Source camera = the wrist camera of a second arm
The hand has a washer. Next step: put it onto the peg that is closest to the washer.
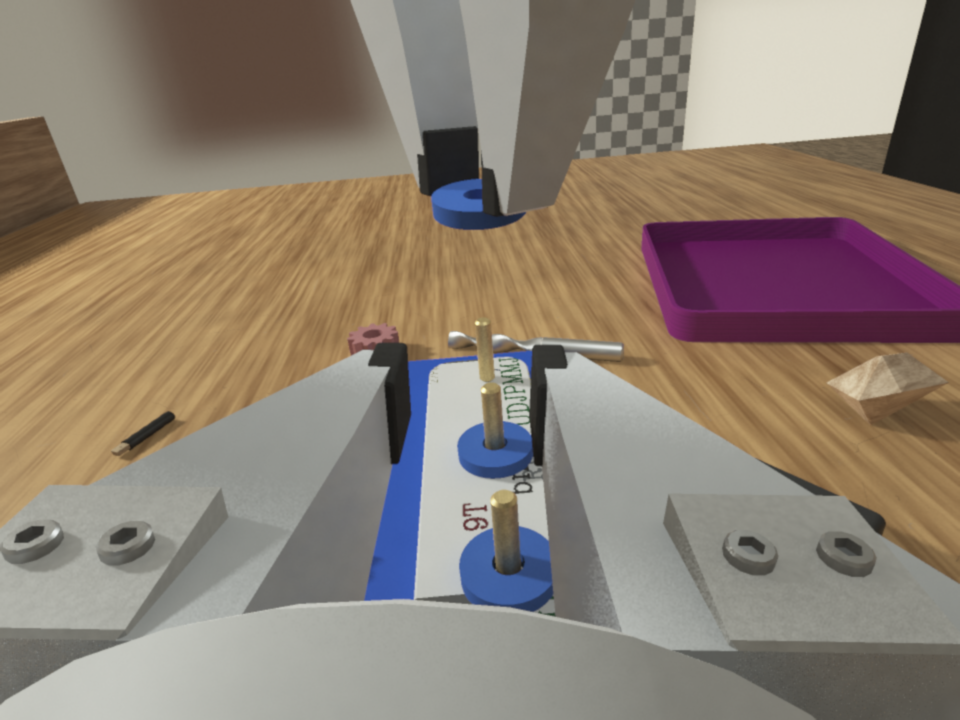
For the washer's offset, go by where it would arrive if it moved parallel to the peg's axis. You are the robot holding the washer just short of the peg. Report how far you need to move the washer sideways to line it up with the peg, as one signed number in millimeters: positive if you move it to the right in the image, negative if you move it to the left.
-0.7 mm
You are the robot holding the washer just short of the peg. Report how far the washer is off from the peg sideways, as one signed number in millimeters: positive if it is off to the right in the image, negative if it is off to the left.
+0.7 mm
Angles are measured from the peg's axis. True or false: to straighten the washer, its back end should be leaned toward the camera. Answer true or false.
false
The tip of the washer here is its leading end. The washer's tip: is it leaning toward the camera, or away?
away
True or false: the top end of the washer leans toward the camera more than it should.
True
